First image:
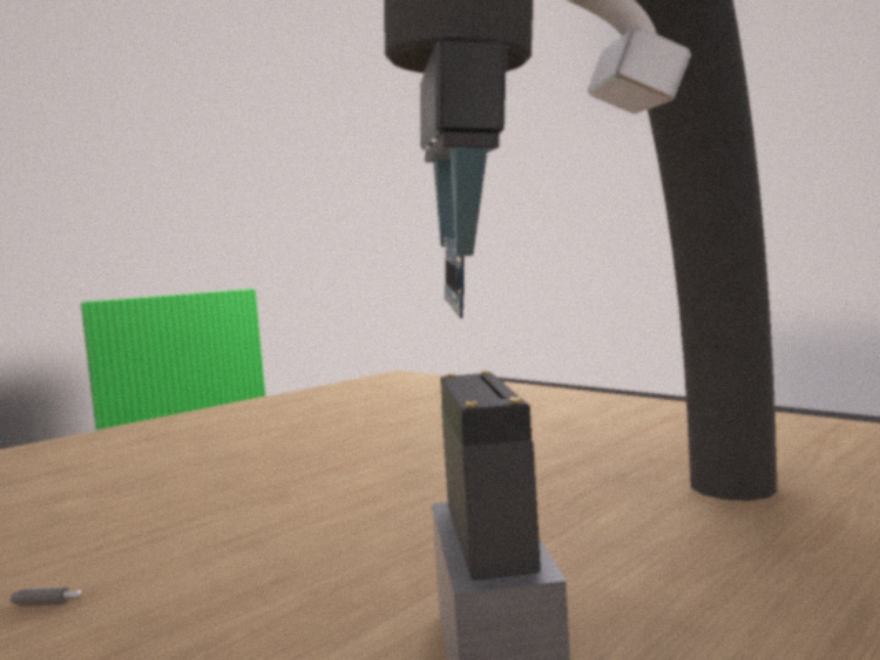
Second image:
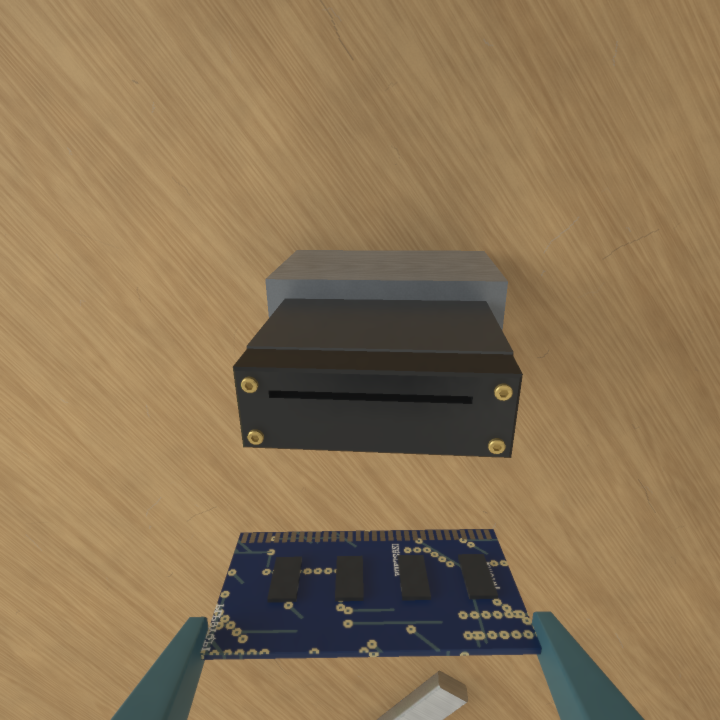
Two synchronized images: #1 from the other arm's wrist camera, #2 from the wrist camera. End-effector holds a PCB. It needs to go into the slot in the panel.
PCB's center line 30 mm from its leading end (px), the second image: (370,638)
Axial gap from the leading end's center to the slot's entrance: 40.7 mm
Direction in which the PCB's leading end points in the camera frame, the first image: [-0.01, 0.98, 0.18]
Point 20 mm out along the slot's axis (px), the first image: (488,346)
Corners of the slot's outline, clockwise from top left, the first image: (478,376), (483,375), (506,398), (500,398)
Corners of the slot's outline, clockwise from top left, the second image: (268,390), (472,396), (471,404), (269,397)
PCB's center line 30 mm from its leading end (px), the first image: (453,246)
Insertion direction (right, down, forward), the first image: [0.07, 0.99, 0.09]

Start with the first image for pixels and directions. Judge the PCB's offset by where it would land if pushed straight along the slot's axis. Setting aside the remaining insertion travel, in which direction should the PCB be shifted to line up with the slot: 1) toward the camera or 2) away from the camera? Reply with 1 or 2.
2

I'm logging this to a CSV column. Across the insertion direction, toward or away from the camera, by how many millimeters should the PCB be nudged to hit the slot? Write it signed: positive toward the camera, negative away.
-4.7
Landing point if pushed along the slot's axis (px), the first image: (458,390)
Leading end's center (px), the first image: (453,308)

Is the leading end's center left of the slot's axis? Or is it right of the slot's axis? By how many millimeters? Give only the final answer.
Left, 16.3 mm

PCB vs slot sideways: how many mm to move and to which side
16.3 mm, right

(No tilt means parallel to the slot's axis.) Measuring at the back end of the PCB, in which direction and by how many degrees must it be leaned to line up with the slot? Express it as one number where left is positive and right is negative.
+5°
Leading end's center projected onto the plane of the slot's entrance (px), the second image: (376,442)
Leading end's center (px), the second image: (367,532)
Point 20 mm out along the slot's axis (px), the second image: (363,431)
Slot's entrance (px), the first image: (490,386)

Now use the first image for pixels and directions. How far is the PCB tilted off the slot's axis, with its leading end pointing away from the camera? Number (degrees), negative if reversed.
5

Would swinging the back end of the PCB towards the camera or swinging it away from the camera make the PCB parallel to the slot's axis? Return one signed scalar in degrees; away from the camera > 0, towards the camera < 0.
5
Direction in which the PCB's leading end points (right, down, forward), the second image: [-0.01, -0.34, 0.94]
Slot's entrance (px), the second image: (368,397)
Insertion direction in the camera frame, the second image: [0.09, -0.40, 0.91]

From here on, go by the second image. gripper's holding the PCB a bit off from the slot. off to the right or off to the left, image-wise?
to the right

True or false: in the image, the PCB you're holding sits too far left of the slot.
False
